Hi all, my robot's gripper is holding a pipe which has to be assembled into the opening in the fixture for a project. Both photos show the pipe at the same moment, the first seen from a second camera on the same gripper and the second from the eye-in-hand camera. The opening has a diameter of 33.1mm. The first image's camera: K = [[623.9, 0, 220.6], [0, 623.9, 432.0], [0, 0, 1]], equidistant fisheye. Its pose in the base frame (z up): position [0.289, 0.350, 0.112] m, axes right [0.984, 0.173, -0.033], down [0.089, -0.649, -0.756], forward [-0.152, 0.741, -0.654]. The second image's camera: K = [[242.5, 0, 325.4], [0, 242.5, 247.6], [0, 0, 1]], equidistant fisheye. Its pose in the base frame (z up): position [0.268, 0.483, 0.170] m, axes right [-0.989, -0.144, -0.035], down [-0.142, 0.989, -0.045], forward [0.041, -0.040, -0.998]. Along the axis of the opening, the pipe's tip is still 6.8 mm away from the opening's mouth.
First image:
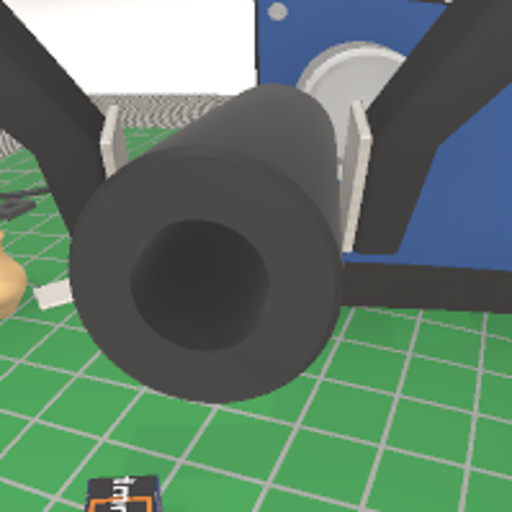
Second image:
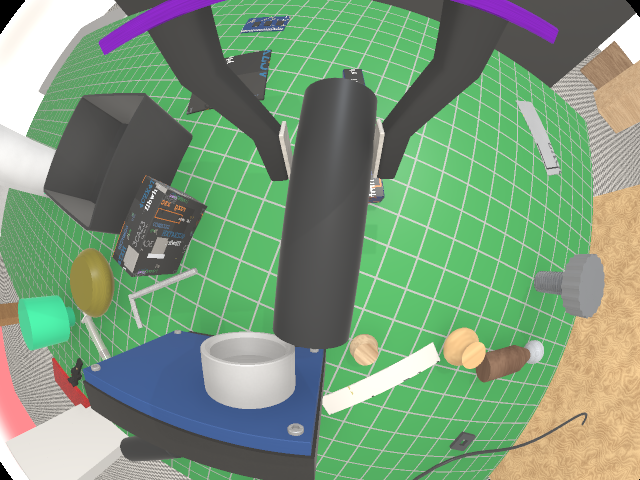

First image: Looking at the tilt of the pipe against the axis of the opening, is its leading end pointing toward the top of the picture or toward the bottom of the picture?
Down
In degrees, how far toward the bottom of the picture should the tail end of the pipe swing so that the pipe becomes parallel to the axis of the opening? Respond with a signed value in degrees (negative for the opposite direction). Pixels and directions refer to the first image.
+5.0
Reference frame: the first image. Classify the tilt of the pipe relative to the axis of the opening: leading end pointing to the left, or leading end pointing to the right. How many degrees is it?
5.8° right
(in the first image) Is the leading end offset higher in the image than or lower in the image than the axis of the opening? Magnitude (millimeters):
7.0 mm lower
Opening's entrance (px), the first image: (371, 119)
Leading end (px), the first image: (274, 143)
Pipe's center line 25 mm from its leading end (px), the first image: (265, 159)
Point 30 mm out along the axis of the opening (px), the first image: (391, 146)
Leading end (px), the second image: (311, 331)
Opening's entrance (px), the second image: (247, 345)
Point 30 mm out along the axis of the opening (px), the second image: (246, 276)
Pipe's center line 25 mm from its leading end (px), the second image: (317, 275)
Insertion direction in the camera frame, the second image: [-0.03, 1.00, -0.04]
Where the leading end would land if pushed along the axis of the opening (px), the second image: (310, 346)
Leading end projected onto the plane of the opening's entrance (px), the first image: (274, 137)
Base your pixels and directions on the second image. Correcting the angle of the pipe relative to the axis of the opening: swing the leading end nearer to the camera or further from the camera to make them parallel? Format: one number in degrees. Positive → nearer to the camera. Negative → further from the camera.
+6.3
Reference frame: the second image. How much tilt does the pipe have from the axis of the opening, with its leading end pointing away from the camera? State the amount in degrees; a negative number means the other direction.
+6.3
